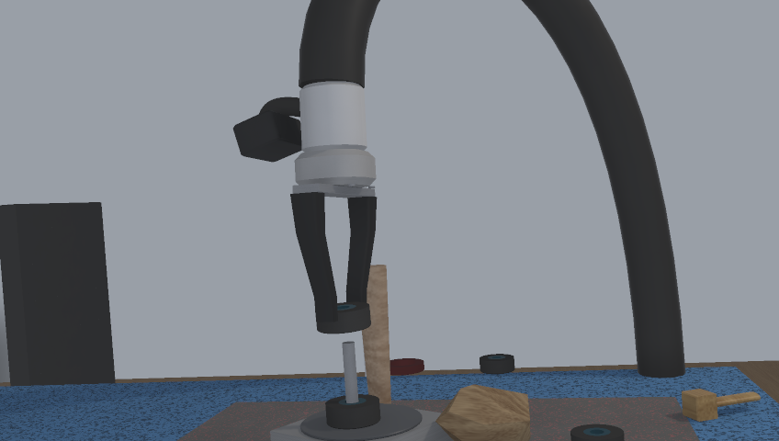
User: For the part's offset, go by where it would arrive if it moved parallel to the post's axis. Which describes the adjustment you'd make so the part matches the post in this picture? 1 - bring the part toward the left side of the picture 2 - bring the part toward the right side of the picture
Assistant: 2
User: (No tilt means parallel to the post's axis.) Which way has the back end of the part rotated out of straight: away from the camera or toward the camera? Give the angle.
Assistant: Toward the camera, 3°
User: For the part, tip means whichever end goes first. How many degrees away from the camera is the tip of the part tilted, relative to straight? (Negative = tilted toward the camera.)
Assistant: 3°
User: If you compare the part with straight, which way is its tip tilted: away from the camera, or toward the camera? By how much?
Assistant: Away from the camera, 3 degrees
